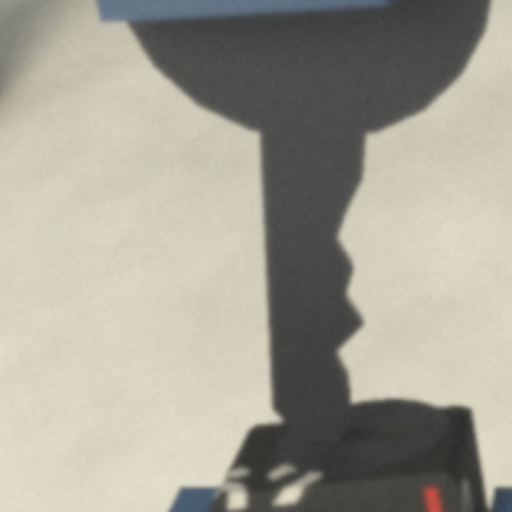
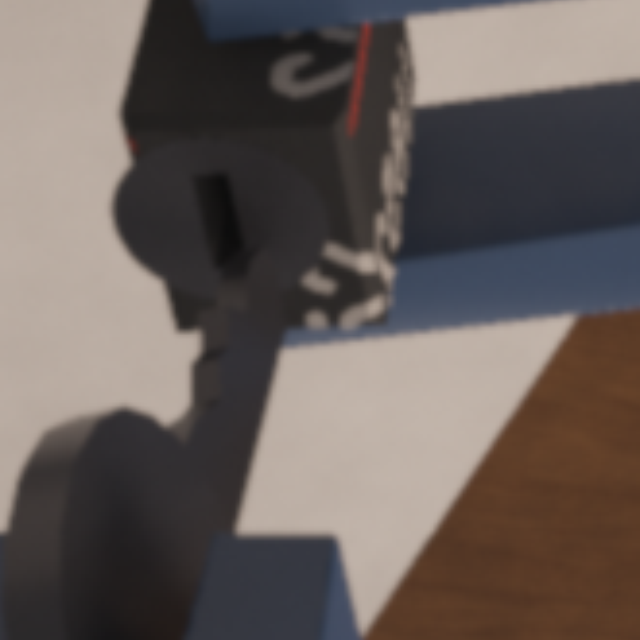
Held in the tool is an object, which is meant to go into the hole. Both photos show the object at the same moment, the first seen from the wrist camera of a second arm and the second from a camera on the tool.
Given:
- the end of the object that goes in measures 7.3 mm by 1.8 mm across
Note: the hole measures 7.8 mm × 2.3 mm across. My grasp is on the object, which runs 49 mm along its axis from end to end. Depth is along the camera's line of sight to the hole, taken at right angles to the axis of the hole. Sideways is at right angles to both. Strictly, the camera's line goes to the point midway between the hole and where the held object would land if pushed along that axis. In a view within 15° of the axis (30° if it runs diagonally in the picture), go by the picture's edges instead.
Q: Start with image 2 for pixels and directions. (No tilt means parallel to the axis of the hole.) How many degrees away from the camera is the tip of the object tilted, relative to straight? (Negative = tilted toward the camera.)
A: 8°
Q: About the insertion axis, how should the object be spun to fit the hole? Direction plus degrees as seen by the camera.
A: CW 13°
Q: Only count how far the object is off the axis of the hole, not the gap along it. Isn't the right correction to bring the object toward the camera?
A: Yes
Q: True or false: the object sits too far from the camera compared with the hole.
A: True
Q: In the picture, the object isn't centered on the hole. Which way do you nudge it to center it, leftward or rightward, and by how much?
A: Leftward, 3 mm
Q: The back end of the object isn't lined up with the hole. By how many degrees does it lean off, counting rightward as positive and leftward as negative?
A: -3°
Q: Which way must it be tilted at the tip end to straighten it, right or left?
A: left
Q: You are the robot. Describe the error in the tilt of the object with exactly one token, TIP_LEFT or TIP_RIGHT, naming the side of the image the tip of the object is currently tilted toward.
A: TIP_RIGHT
